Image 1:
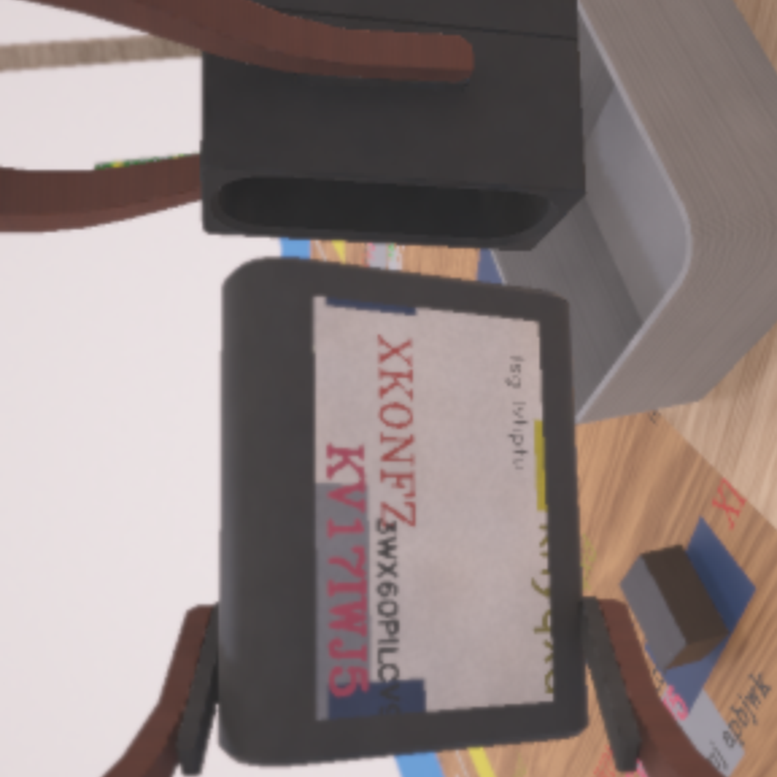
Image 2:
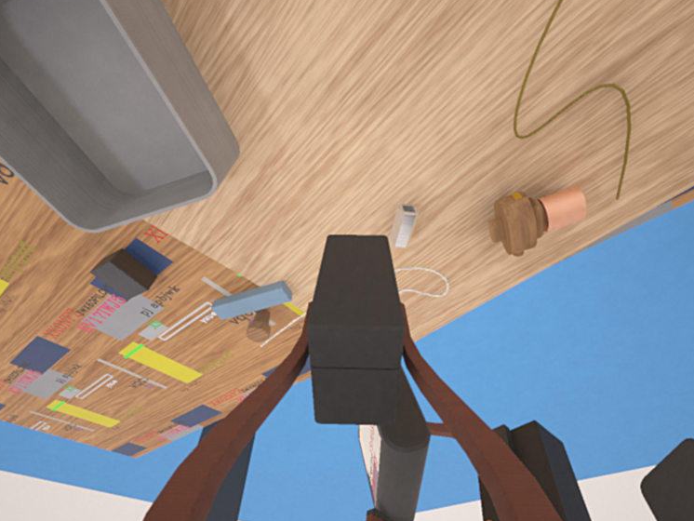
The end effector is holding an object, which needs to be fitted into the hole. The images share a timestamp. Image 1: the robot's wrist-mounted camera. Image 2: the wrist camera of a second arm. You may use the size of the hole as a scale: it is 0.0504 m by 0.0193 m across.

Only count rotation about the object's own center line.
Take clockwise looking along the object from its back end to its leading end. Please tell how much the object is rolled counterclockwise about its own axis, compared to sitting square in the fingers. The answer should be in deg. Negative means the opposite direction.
-25
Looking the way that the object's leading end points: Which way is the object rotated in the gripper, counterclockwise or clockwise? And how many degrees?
25° clockwise
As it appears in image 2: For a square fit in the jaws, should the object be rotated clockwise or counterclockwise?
Clockwise
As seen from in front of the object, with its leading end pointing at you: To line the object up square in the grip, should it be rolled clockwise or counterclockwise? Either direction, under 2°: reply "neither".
Clockwise
